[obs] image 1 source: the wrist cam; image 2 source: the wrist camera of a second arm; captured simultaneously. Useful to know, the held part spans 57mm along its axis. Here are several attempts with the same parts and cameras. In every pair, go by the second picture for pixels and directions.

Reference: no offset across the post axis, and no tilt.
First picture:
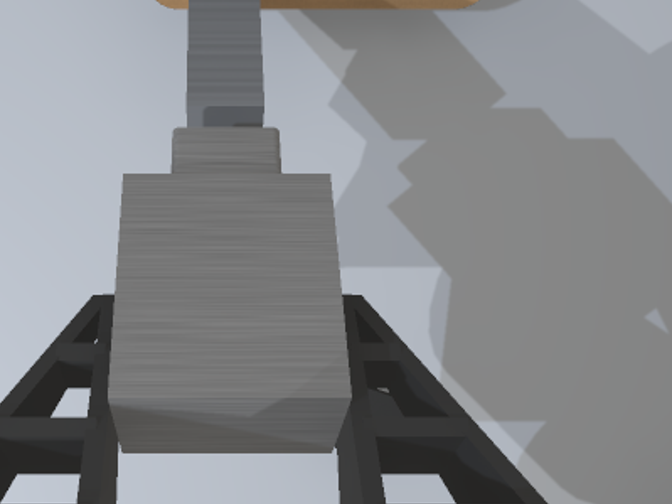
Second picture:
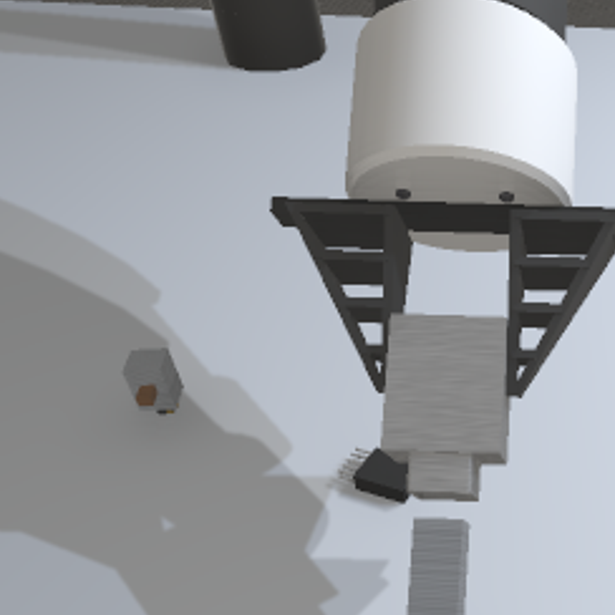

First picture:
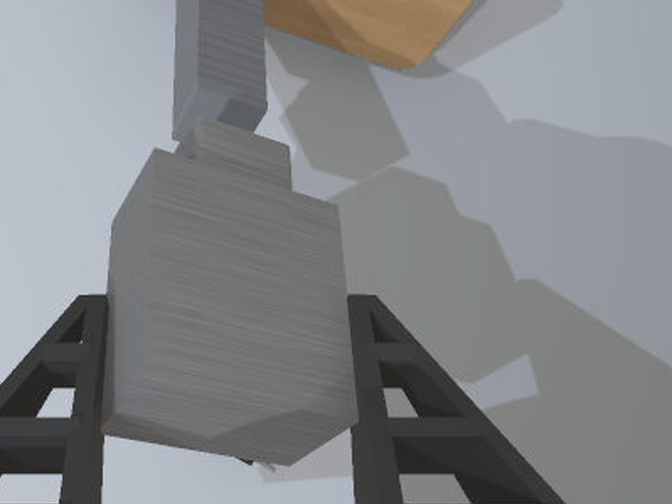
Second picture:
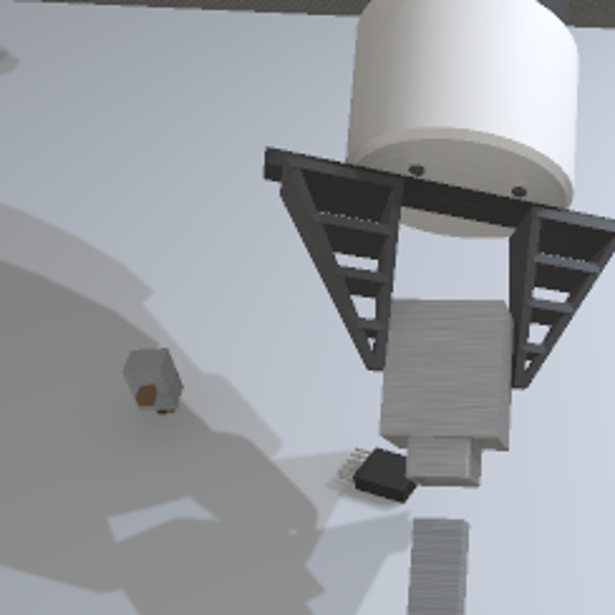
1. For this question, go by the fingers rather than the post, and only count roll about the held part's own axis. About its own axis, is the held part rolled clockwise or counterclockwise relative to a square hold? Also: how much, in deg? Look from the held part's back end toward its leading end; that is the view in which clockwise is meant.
clockwise, 25°

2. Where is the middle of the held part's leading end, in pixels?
[443, 482]

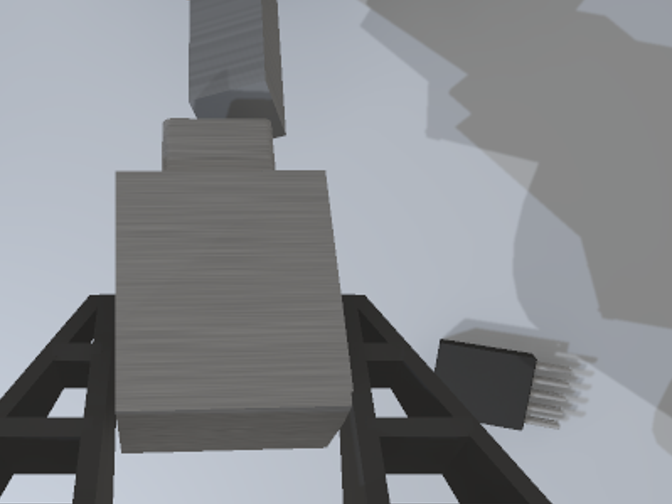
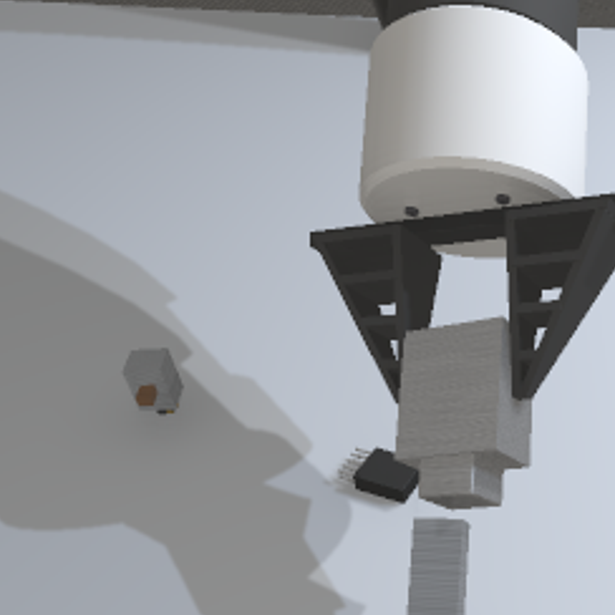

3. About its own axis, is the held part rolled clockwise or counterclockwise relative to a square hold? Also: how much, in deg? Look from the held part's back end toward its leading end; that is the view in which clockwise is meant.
clockwise, 4°

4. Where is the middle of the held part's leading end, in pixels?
[460, 501]

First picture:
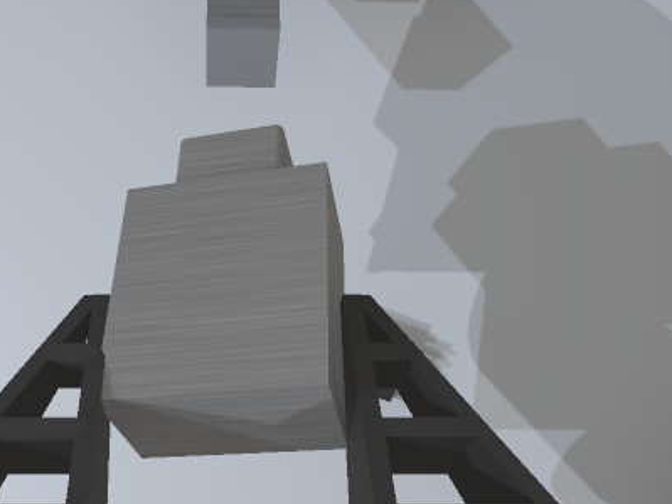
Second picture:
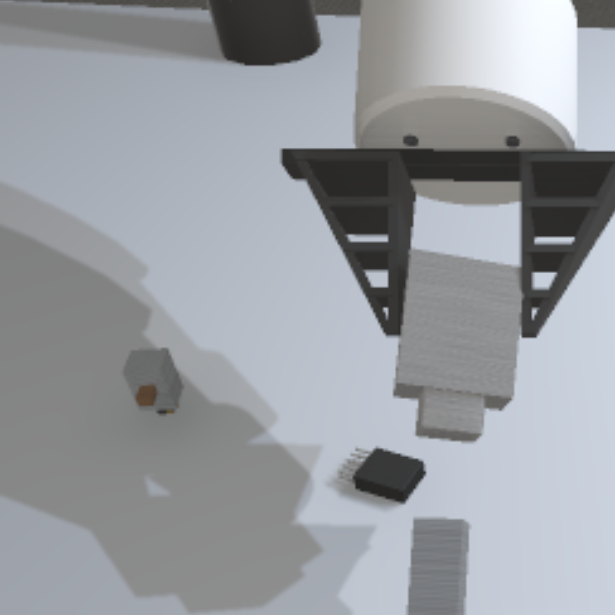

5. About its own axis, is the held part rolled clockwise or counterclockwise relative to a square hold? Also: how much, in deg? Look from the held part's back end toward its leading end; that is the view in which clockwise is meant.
counterclockwise, 15°

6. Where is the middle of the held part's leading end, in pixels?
[448, 435]
